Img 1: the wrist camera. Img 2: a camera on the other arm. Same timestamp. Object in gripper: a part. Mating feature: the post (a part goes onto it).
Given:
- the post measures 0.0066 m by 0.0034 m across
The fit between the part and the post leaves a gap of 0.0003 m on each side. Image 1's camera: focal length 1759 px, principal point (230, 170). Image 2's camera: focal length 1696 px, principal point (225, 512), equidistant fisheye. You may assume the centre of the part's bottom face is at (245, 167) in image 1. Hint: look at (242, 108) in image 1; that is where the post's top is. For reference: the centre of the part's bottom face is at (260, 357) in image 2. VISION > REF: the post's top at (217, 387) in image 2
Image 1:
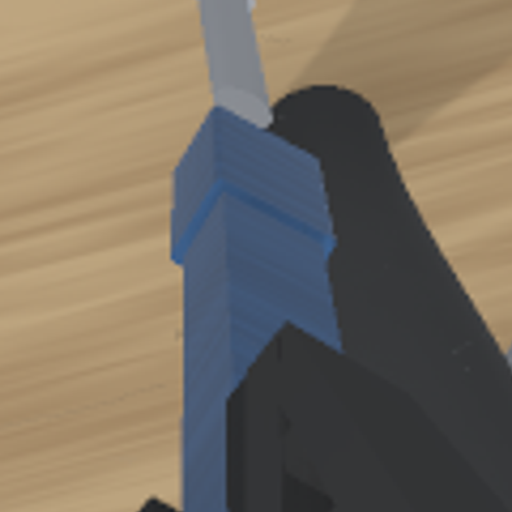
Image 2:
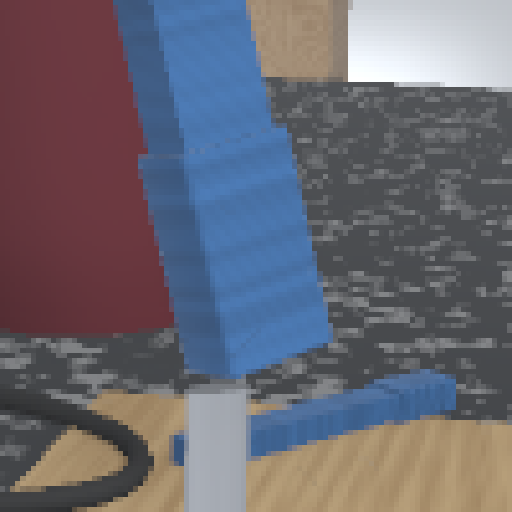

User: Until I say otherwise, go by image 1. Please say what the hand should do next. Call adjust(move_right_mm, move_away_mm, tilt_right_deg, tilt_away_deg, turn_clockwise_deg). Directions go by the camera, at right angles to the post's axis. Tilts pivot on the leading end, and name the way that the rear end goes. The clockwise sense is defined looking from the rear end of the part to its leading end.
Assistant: adjust(0.7, -4.4, 2, 14, 4)
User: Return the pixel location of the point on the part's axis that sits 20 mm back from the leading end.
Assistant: (252, 247)
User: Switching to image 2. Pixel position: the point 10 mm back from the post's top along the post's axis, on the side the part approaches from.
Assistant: (219, 285)
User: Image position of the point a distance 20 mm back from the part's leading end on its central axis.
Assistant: (213, 149)
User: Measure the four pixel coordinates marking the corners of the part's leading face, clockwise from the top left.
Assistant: (185, 372), (284, 335), (335, 342), (233, 380)
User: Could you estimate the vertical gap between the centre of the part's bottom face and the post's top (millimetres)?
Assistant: 3.6
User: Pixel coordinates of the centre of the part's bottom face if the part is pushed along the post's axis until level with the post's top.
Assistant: (259, 394)
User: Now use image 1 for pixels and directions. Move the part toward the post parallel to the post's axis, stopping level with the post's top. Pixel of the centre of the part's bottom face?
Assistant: (242, 147)
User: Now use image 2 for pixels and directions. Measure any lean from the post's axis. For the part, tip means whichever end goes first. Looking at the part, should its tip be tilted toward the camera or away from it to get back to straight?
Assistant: away
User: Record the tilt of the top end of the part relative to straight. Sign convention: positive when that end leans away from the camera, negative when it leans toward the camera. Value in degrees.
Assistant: 2.5°
